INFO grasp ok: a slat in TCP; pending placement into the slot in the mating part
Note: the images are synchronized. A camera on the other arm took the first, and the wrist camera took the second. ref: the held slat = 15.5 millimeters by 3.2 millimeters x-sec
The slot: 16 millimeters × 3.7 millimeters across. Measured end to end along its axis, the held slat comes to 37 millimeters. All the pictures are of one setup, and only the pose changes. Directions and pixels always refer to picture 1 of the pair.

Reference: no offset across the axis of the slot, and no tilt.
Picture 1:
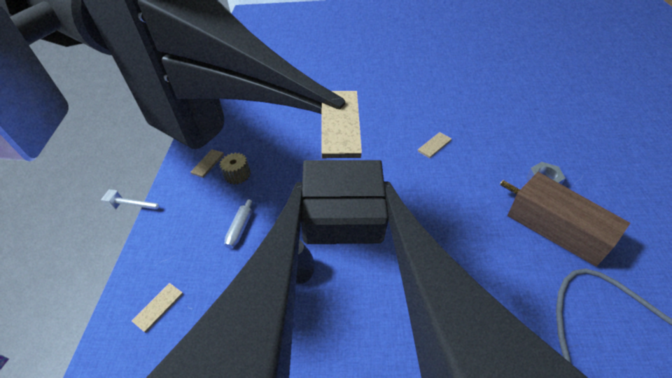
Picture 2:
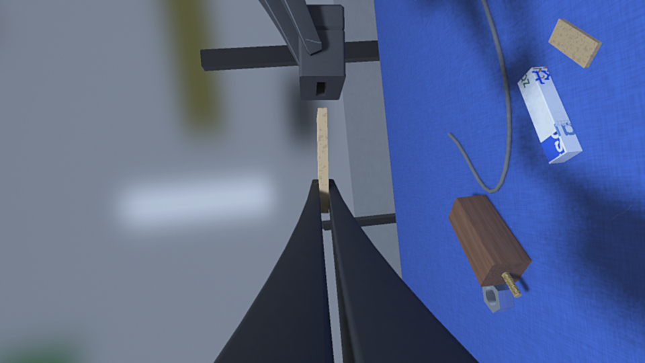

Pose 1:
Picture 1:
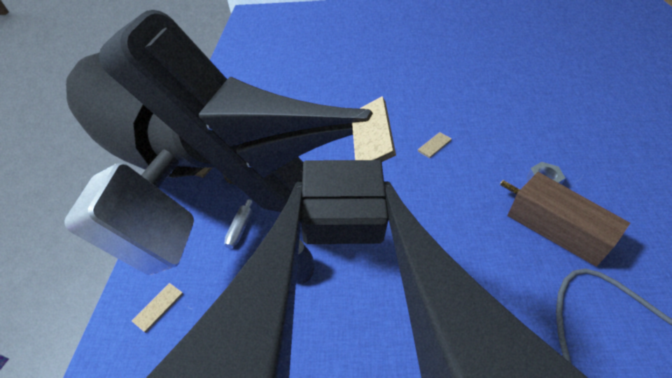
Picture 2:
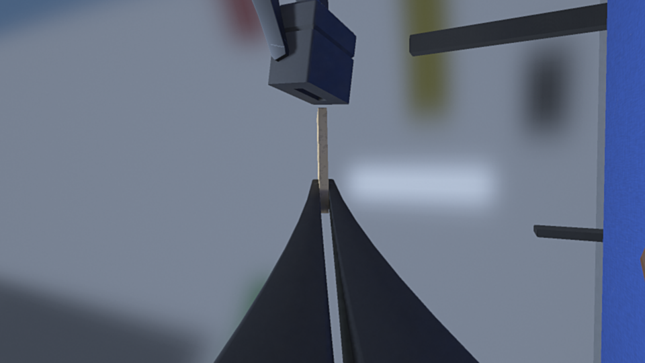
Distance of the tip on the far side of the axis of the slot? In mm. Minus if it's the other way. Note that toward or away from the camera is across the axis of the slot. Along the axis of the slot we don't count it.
-1
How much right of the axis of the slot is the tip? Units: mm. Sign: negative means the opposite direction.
13
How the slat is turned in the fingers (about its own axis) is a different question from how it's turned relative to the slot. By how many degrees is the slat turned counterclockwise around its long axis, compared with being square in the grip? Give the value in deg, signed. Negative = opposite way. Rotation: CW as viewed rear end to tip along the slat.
0
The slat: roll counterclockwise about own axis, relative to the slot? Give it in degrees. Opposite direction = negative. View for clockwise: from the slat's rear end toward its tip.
-33
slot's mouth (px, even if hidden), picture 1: (342, 174)

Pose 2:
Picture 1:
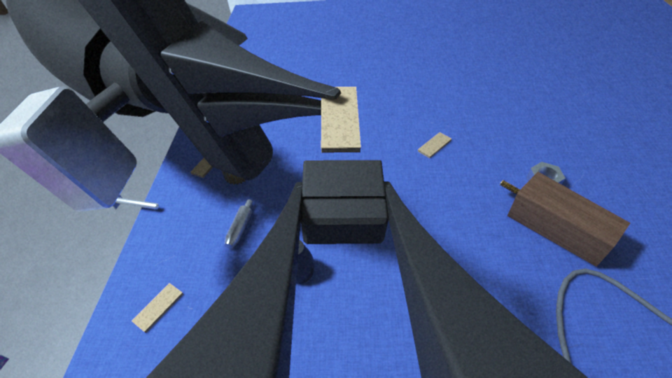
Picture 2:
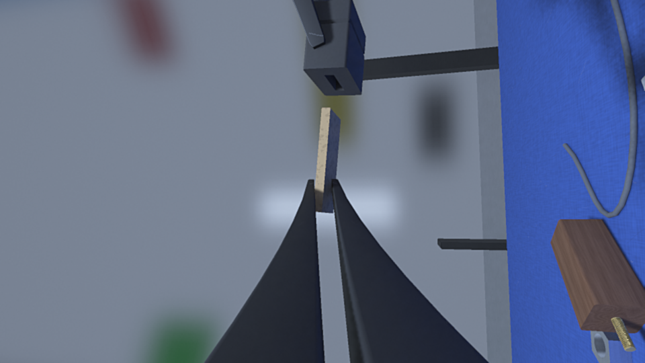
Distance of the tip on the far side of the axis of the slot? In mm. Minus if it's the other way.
0
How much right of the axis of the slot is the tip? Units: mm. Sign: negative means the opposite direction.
0
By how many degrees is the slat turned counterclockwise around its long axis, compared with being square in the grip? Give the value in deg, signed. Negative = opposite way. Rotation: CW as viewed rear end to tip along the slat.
19
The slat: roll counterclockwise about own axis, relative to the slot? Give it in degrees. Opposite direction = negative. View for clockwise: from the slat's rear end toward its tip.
0
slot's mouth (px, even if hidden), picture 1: (342, 174)

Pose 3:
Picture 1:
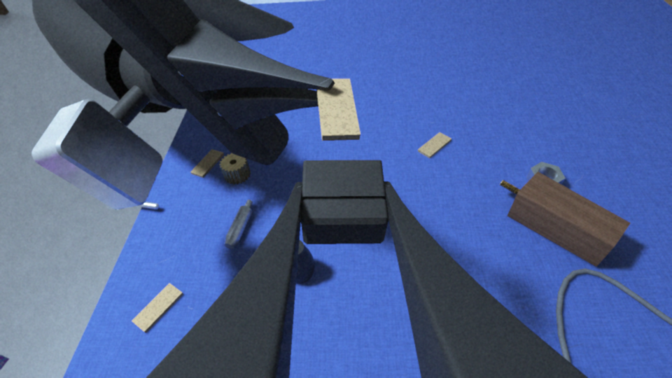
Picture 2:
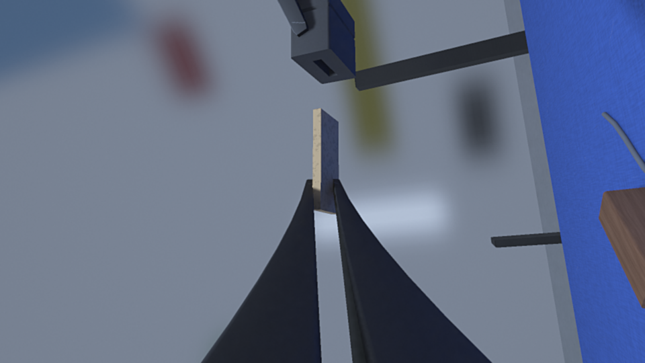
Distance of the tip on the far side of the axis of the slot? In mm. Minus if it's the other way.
0
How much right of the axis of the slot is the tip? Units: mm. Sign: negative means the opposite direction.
0
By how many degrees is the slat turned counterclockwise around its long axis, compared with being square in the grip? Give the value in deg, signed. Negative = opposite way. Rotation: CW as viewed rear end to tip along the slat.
29
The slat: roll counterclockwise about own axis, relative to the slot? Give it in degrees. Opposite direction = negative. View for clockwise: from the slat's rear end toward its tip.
3
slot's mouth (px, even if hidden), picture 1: (342, 174)
